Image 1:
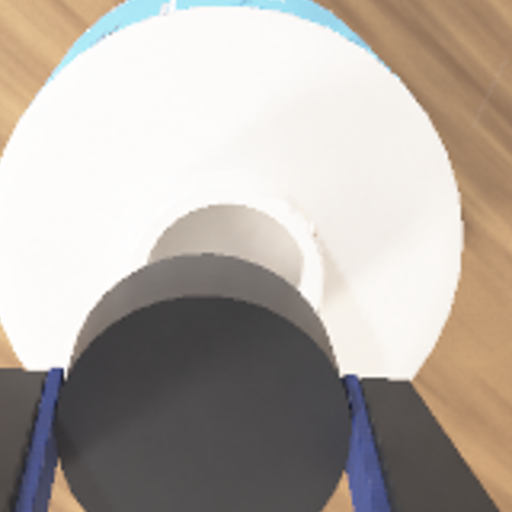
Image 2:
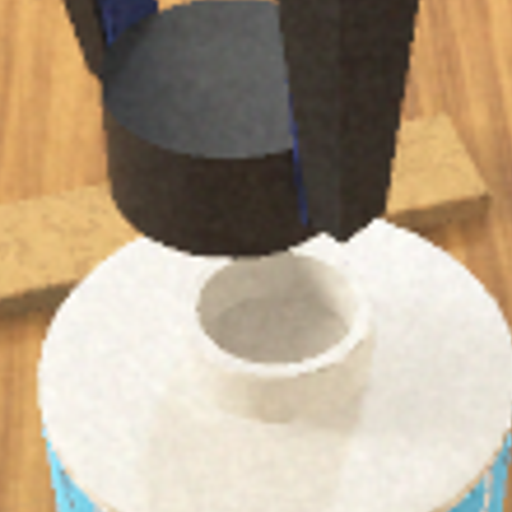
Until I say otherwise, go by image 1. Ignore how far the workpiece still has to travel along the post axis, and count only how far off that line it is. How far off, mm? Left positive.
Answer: 4 mm
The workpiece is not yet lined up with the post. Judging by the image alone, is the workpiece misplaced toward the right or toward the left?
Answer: Toward the left
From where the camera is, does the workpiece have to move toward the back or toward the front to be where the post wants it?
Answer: front
